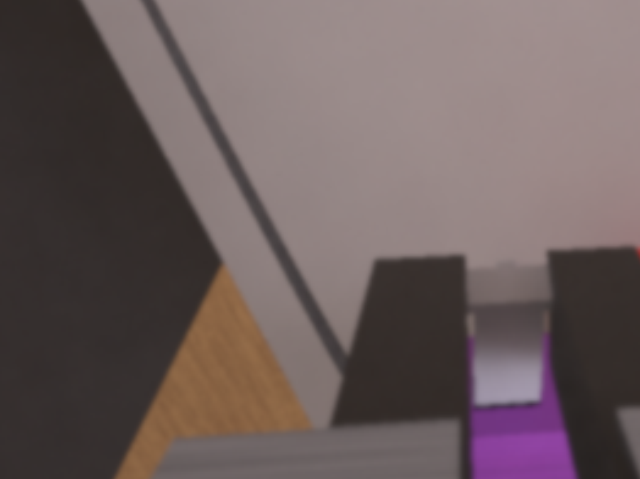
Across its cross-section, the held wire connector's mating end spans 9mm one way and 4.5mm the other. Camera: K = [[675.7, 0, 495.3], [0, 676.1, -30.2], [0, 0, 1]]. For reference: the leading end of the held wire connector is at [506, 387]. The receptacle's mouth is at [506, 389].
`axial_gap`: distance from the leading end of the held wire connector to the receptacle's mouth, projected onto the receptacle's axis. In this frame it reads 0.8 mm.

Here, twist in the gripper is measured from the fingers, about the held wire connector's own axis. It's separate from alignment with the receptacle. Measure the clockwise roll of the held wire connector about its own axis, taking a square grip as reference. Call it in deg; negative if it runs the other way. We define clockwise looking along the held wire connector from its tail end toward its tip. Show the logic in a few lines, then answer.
Across its tip, its midline runs from [474, 389] to [537, 385]
Square in the fingers, that would run from [474, 389] to [537, 385]
So it's rolled about 0°
=> 0
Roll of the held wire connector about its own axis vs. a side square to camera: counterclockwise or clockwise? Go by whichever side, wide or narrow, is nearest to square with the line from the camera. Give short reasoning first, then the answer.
Across its tip, its midline runs from [474, 389] to [537, 385]
Square to the camera, that would run from [474, 386] to [538, 388]
So it's rolled about 6° counterclockwise
=> Counterclockwise
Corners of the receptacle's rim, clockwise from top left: [472, 374], [537, 370], [541, 405], [473, 410]
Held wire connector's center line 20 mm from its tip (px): [508, 299]
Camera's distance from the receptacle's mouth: 11.4 cm
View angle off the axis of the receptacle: 29°
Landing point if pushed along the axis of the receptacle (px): [506, 390]
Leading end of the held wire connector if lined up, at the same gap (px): [506, 386]
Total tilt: 0°
